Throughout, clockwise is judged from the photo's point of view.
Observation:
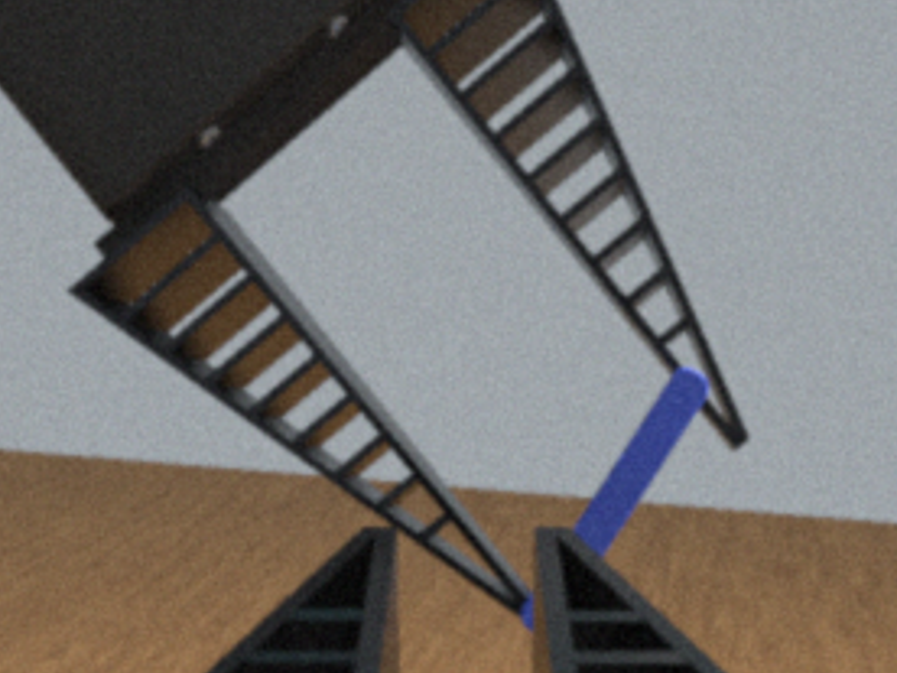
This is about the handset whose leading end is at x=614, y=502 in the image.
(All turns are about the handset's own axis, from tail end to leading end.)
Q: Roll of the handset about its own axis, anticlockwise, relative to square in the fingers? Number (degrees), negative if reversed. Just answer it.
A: 18
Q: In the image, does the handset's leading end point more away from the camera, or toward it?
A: Toward
